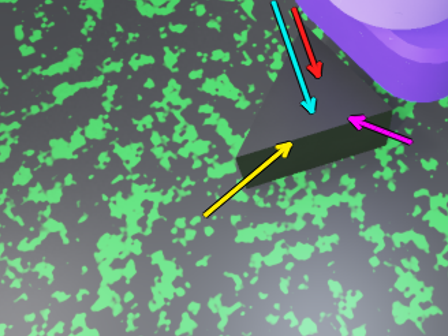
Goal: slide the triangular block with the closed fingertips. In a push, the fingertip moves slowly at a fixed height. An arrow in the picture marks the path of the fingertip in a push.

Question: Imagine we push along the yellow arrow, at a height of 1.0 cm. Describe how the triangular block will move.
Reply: It slides along with almost no turn.
